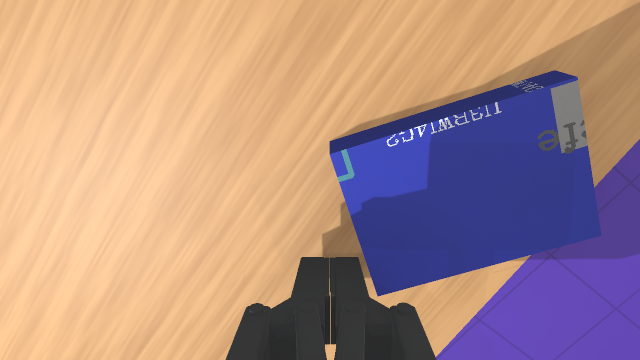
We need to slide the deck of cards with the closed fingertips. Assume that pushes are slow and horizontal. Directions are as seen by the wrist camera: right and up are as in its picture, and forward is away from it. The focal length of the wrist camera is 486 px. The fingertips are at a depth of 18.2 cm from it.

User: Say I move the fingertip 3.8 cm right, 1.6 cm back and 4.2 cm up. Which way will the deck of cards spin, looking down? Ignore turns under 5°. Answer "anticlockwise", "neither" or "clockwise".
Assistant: clockwise

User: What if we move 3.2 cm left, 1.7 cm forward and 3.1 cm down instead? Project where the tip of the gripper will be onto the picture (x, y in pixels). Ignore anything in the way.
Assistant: [250, 346]

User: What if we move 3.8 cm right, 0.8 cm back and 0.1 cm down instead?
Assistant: [435, 286]
